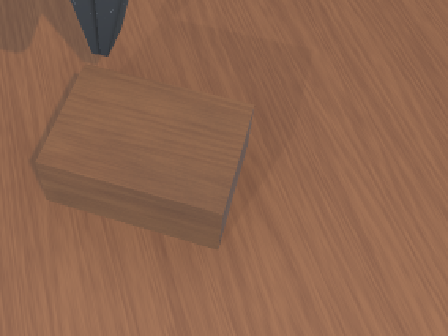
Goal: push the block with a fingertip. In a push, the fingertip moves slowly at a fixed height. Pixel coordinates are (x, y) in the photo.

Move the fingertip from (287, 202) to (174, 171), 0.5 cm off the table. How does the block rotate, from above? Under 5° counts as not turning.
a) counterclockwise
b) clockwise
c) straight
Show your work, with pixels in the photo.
In the photo, it goes mostly left.
The center of mass is at (148, 153). Projected to the push's height, it's at (149, 166).
The push's line passes through the center of mass.
Pushing left, through the center of mass, slides it with almost no turn.
Answer: c
